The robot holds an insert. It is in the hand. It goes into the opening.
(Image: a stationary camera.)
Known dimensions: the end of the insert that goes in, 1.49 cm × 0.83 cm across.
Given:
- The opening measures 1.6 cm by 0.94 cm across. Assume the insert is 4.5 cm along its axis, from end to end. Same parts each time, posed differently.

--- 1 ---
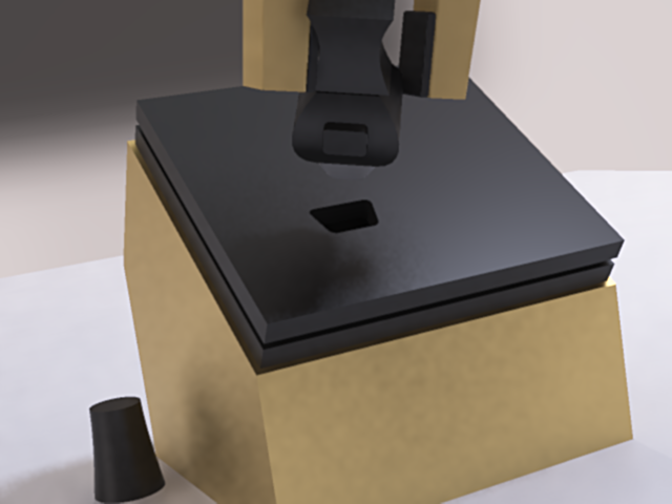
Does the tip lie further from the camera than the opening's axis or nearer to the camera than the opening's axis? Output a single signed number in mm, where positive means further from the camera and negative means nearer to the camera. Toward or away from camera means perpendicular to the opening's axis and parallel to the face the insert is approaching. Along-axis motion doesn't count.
+0.9
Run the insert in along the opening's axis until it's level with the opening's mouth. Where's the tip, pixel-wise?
(339, 212)
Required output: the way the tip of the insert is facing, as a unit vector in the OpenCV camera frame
[-0.01, 0.66, 0.75]

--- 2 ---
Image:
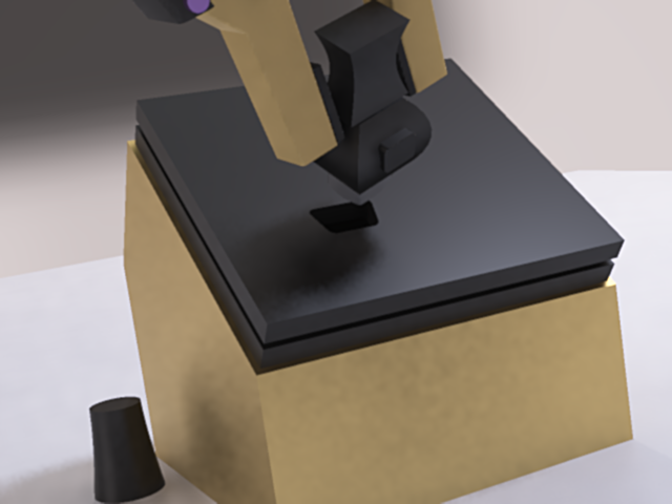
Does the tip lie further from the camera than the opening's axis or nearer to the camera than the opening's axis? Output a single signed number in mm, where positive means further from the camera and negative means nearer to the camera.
+4.6
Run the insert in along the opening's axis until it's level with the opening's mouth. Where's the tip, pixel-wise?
(360, 206)
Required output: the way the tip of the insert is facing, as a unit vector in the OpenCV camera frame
[0.02, 0.70, 0.72]

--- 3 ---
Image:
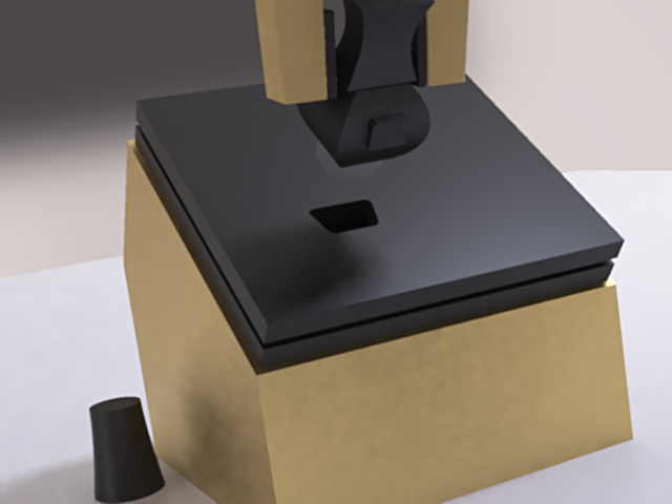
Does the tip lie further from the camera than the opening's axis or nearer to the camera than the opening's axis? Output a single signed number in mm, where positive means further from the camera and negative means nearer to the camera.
+1.9
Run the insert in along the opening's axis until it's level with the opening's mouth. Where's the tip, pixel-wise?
(342, 210)
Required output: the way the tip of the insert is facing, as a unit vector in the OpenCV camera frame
[-0.15, 0.74, 0.65]

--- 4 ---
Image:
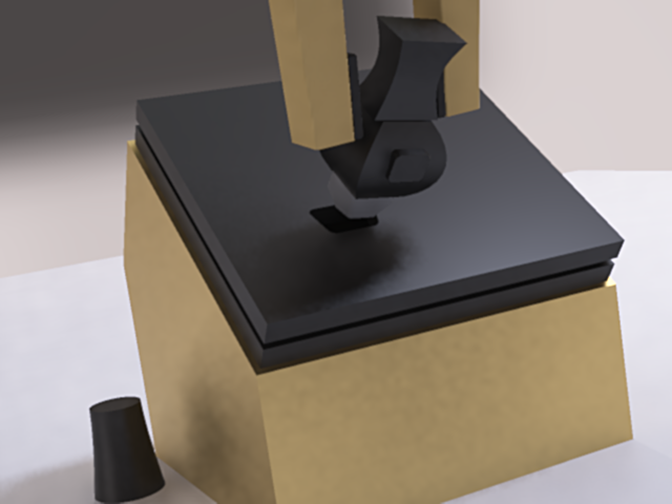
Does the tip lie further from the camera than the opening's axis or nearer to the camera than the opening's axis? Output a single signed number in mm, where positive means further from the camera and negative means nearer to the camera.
-0.9
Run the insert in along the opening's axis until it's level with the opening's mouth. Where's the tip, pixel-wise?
(354, 220)
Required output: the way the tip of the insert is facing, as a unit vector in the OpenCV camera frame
[-0.28, 0.80, 0.54]

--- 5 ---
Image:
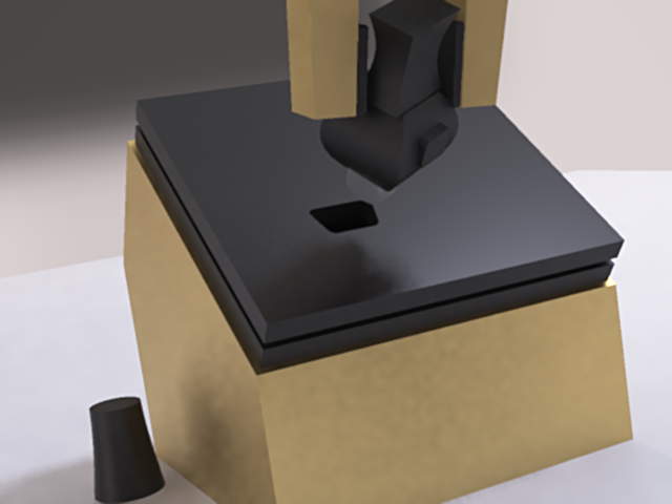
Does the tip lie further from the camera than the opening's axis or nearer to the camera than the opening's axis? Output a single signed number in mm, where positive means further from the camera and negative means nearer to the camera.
-3.5
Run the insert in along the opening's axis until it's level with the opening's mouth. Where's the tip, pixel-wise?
(367, 230)
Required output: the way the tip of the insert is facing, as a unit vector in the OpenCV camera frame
[-0.14, 0.74, 0.66]

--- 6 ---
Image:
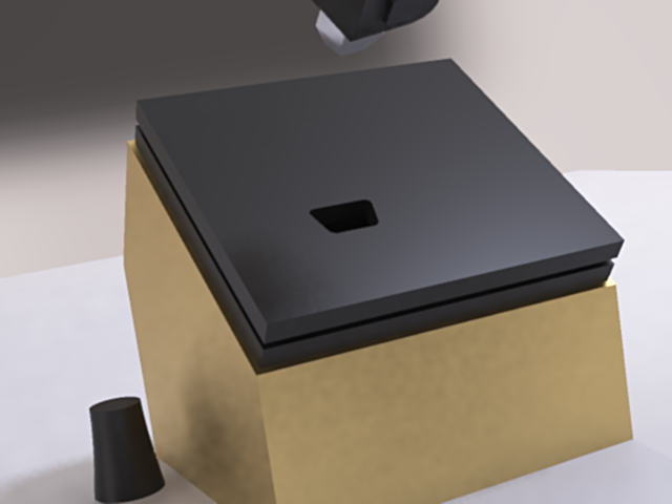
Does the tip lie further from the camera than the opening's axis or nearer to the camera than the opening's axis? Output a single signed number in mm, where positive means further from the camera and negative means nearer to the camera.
+11.2
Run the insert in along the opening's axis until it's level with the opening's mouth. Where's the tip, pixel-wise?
(322, 181)
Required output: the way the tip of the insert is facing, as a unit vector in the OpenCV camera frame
[-0.26, 0.62, 0.74]

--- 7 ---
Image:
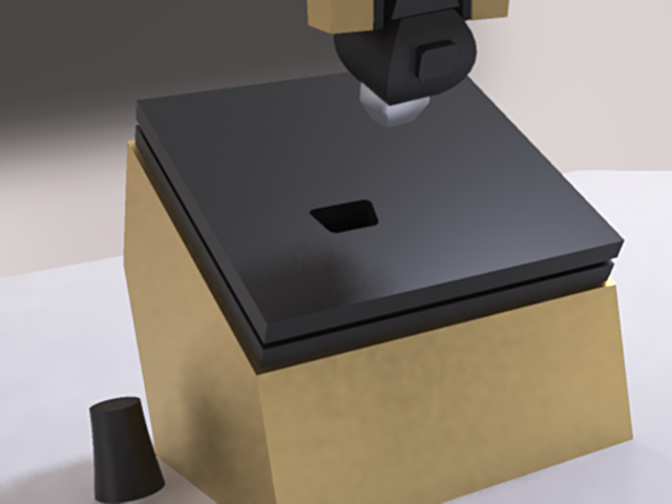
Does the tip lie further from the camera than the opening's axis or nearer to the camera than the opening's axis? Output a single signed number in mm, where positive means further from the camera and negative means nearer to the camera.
+3.6
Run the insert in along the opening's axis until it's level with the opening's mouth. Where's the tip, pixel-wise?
(373, 212)
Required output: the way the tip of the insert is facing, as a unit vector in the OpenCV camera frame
[-0.09, 0.79, 0.60]

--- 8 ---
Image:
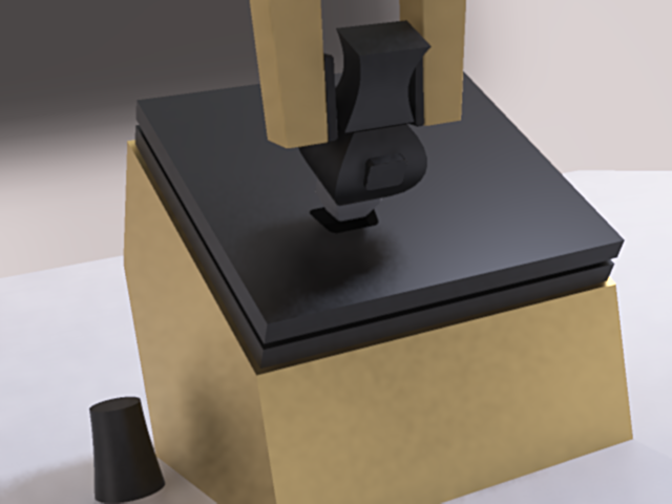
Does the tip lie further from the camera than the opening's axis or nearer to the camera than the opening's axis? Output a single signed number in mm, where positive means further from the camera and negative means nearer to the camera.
0.0
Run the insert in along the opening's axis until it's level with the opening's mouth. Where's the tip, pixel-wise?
(347, 216)
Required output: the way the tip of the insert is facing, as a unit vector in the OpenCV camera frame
[-0.15, 0.75, 0.65]
